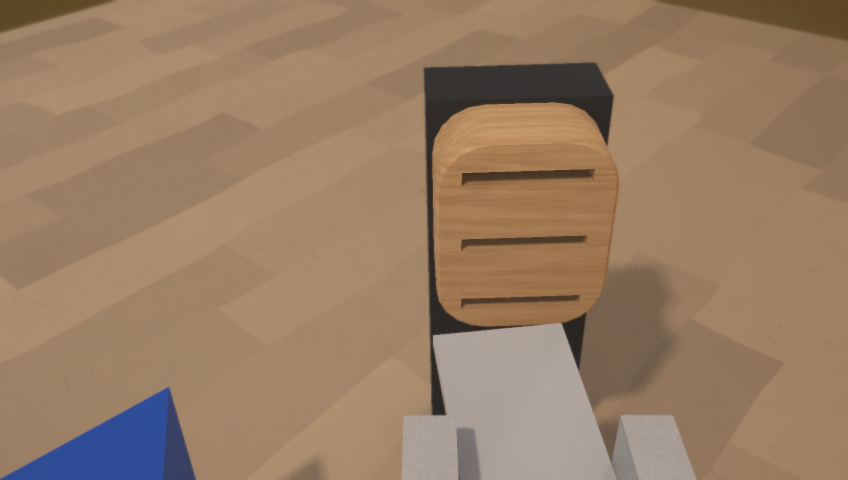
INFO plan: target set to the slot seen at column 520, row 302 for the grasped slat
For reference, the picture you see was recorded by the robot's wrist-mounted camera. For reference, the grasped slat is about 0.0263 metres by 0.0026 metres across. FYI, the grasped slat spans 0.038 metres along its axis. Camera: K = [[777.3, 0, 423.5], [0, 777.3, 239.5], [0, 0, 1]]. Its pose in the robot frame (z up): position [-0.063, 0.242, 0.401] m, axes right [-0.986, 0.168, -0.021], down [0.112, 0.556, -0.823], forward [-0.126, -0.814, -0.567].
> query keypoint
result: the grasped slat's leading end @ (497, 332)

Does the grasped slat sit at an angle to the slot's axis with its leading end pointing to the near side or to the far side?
near side
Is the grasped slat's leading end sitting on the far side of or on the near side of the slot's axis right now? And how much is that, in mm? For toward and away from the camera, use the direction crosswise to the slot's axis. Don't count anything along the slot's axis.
7 mm to the near side
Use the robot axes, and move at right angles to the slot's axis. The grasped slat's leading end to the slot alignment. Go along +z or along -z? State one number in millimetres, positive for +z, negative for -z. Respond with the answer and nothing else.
-6
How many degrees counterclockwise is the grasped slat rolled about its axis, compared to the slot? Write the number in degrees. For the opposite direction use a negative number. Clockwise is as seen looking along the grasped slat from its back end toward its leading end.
-1
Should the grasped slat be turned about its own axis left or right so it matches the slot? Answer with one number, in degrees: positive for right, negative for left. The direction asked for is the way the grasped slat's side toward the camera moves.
-1
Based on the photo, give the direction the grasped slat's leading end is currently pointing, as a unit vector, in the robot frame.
[-0.04, -0.99, 0.13]
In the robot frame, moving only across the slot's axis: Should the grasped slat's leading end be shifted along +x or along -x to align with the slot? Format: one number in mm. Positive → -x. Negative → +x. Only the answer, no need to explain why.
7
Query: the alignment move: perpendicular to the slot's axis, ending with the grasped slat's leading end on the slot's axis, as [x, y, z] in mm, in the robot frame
[-7.1, 1.0, -6.2]
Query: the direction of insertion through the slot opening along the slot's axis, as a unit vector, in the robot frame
[-0.14, -0.99, 0.00]
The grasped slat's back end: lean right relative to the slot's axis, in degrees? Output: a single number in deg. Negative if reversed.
5
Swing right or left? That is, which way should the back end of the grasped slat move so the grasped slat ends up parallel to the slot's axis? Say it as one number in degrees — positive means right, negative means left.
-5
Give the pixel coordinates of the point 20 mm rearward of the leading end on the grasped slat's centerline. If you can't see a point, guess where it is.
(519, 414)
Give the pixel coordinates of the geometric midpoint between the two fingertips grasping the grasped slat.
(533, 450)
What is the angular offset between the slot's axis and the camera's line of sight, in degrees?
40
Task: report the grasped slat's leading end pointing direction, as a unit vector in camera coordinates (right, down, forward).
[-0.13, -0.66, 0.74]
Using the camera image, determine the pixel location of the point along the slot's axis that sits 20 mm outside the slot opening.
(532, 364)
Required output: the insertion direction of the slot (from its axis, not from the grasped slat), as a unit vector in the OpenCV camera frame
[-0.02, -0.57, 0.82]
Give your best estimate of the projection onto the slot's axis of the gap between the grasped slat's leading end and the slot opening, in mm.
17
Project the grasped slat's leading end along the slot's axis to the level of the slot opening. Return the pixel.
(489, 281)
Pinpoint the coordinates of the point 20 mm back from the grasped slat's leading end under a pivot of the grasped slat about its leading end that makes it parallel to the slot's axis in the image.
(508, 406)
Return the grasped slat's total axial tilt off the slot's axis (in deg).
10
